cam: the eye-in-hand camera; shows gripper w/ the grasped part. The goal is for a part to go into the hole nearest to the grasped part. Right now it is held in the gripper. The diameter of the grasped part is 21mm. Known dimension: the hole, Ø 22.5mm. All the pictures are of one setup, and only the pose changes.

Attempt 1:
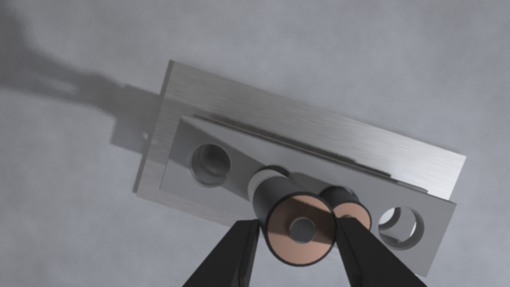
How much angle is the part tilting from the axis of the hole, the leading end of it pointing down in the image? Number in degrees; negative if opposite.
+6
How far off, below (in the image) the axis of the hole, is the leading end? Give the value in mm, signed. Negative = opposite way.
+1
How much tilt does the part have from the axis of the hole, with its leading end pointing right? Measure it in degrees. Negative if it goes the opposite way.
-7
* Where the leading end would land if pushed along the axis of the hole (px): (267, 188)
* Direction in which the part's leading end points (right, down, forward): [-0.09, 0.00, 1.00]

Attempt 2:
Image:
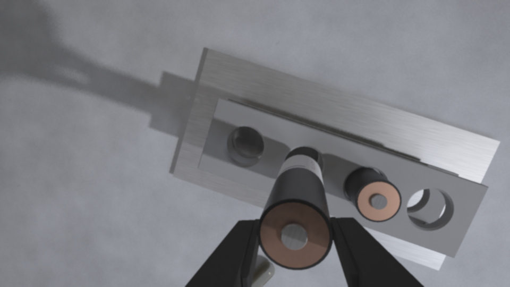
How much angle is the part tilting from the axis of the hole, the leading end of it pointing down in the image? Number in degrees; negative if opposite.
0
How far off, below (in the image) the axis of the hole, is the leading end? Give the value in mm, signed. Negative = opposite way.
+2
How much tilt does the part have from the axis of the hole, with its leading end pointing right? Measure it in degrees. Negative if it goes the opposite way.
+4
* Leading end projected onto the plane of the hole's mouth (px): (299, 169)
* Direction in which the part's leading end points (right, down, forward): [0.18, -0.13, 0.97]
